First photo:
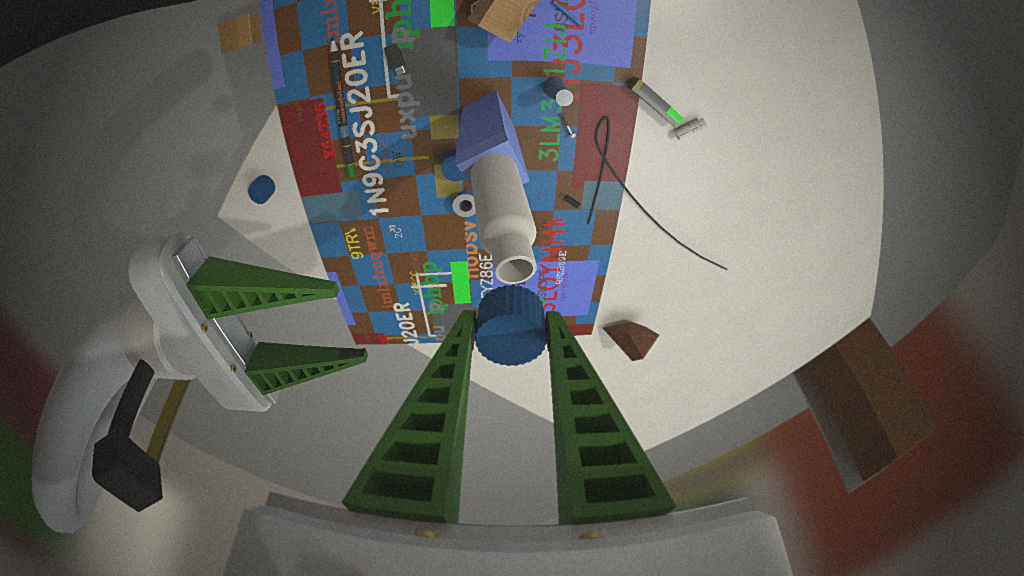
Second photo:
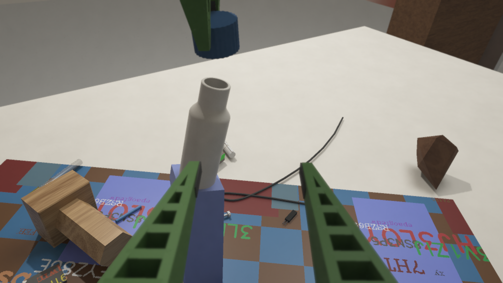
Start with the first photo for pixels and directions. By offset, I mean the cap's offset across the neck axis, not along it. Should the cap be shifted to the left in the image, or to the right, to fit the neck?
It should be shifted to the right.
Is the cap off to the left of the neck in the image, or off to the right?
It's off to the left.
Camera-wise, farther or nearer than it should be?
Nearer
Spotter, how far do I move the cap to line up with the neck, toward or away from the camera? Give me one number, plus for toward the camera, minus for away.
-4 mm
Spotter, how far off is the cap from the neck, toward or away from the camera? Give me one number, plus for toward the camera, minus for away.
+4 mm
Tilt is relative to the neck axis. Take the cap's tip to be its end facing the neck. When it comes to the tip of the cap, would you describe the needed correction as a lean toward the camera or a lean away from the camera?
Toward
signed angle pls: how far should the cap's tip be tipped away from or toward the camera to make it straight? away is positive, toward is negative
-17°
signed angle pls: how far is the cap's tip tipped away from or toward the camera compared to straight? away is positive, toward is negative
+17°
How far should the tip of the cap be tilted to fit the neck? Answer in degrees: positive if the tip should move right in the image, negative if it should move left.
-7°
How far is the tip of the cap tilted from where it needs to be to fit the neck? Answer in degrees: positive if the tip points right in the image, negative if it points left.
+7°
